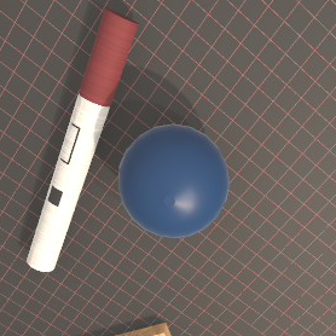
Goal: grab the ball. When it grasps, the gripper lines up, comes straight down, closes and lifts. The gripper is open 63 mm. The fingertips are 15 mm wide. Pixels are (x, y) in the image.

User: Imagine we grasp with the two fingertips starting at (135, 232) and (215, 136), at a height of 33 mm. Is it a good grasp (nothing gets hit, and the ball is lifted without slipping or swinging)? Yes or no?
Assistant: Yes
